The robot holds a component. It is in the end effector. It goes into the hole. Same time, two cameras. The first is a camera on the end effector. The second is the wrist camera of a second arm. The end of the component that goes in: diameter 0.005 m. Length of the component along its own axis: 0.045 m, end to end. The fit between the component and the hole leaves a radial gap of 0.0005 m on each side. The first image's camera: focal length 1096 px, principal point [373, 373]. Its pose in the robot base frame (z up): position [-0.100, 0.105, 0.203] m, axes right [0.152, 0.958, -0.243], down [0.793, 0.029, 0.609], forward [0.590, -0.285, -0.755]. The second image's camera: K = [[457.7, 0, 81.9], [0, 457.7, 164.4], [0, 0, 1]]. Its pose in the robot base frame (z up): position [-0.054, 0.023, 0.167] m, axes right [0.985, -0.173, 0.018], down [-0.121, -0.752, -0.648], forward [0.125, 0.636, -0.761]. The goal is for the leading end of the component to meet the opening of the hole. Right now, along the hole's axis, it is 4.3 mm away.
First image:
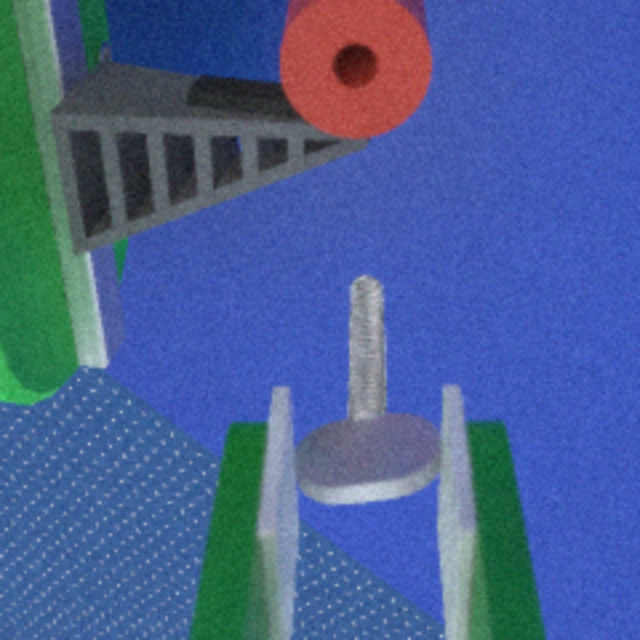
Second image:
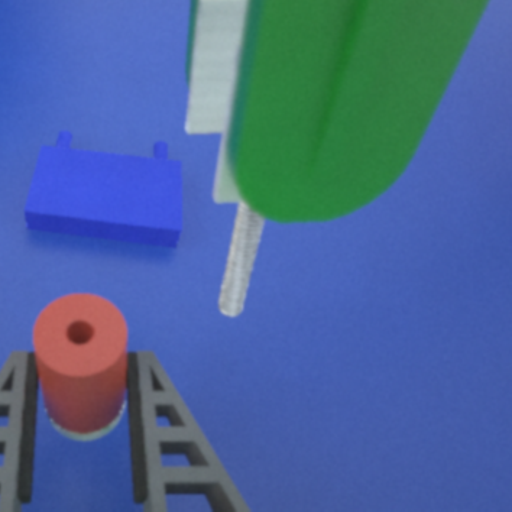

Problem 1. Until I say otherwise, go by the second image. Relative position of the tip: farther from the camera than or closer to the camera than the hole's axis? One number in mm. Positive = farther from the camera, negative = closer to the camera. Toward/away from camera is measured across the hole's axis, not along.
8.3
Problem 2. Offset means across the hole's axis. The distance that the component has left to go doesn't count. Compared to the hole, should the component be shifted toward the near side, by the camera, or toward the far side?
Toward the near side, 8.3 mm.
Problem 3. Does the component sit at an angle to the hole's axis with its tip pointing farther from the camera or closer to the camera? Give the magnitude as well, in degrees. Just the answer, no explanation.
closer, 0.2°
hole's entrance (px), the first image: [355, 67]
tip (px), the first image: [366, 288]
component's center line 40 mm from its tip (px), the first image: [368, 464]
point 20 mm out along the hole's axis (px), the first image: [354, 127]
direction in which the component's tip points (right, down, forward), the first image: [-0.01, -0.59, 0.81]
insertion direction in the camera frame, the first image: [-0.01, -0.59, 0.81]
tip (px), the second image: [229, 307]
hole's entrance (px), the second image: [80, 331]
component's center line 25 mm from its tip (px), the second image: [249, 220]
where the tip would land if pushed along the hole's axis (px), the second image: [226, 319]
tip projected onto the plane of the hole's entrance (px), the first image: [366, 274]
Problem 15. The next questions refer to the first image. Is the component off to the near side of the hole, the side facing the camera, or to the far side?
far
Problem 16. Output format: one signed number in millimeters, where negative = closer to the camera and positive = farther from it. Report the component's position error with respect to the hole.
32.3
